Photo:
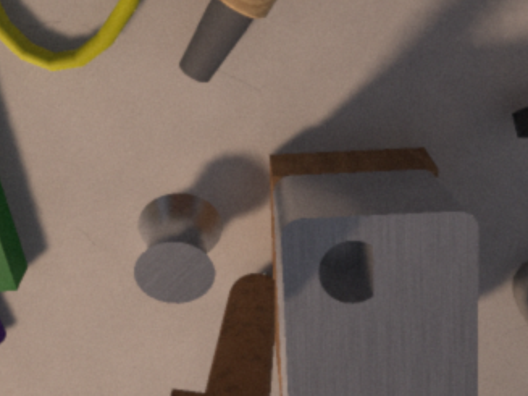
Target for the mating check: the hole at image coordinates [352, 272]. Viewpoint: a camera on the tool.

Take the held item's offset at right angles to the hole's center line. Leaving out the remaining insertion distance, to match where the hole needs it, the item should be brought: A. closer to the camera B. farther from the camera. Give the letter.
A
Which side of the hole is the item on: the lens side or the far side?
the far side
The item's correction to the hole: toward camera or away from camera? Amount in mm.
Toward camera, 1.6 mm.
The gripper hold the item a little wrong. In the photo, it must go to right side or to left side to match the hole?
Right side
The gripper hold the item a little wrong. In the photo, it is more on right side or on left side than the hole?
Left side
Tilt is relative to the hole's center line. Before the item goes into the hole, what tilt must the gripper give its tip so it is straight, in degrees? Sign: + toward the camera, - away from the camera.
+9°
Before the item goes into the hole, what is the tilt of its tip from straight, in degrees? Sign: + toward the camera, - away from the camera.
-9°
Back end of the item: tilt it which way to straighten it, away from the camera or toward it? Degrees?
Away from the camera, 9°
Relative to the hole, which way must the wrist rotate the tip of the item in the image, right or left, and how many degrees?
Left, 6 degrees
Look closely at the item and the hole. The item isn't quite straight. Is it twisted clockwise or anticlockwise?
clockwise
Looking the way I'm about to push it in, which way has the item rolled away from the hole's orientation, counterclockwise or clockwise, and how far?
Clockwise, 3°.
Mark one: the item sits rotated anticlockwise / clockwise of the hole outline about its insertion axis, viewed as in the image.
clockwise
